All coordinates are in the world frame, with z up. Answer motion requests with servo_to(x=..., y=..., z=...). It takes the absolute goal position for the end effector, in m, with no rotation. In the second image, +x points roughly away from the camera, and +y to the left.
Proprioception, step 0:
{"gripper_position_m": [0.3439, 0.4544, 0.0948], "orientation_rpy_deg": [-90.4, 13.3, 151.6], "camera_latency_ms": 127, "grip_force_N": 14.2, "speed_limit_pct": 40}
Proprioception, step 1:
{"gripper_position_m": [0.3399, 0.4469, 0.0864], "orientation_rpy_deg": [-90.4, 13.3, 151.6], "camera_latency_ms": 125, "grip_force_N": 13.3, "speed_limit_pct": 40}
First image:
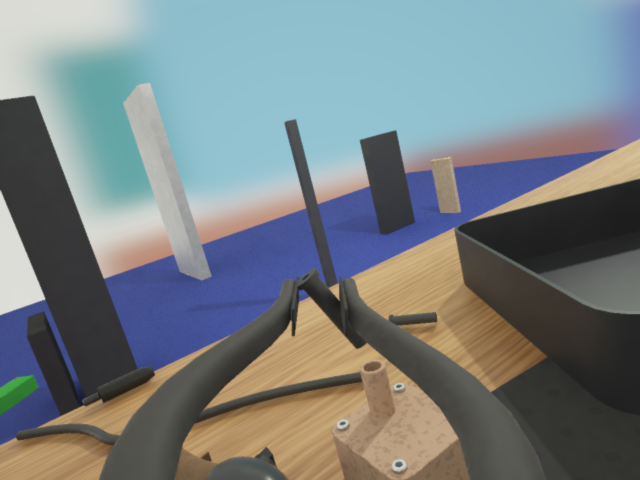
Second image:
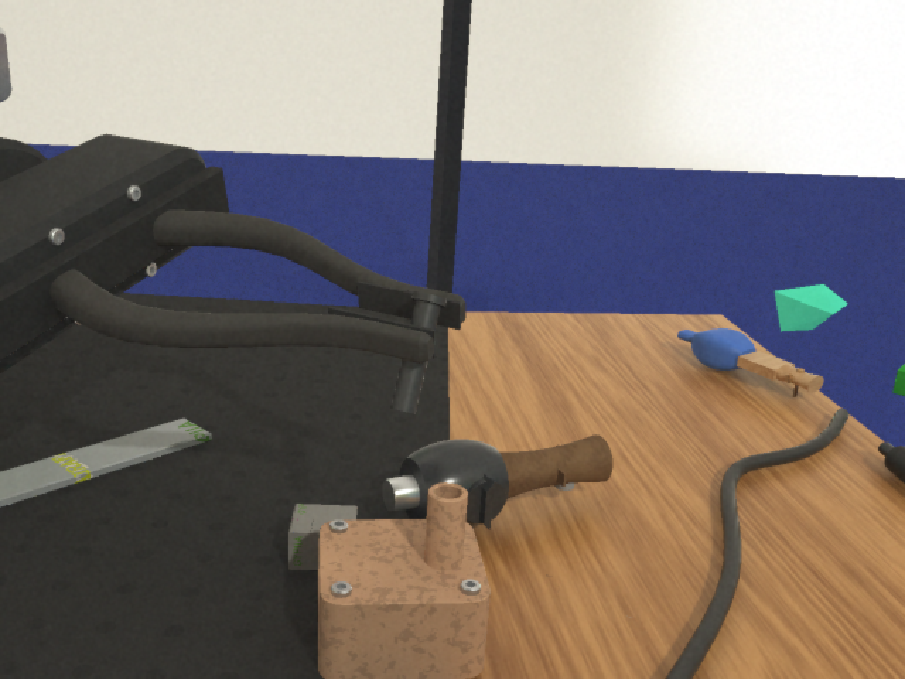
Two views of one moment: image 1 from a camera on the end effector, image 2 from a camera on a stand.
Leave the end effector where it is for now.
servo_to(x=0.3399, y=0.4469, z=0.0864)

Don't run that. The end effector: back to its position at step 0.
servo_to(x=0.3439, y=0.4544, z=0.0948)

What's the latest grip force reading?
13.3 N
